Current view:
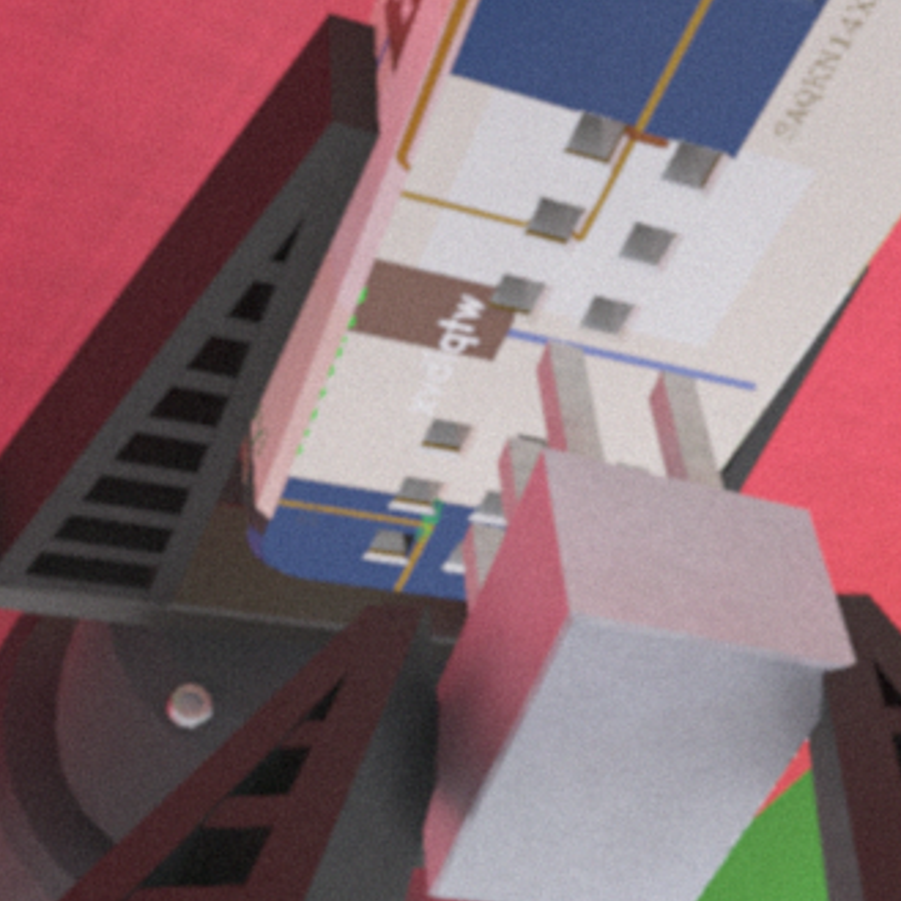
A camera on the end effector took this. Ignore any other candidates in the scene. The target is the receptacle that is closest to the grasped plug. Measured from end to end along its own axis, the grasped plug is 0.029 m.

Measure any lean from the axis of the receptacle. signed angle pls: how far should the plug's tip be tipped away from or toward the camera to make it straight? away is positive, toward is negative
-11°
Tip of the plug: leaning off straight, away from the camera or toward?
Away
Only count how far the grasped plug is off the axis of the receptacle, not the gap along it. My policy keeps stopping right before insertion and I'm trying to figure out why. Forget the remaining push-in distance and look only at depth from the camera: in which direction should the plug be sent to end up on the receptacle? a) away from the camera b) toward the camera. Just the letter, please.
a
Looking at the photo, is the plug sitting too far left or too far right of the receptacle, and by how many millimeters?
Too far left, 5.3 mm
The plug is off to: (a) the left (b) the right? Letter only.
a
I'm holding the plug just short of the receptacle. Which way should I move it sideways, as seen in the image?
Right.
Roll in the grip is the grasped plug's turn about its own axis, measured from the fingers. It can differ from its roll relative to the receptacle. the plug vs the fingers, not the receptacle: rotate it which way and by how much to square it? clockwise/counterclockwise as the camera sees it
counterclockwise, 25°
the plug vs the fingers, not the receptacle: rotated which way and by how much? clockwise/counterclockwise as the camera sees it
clockwise, 25°
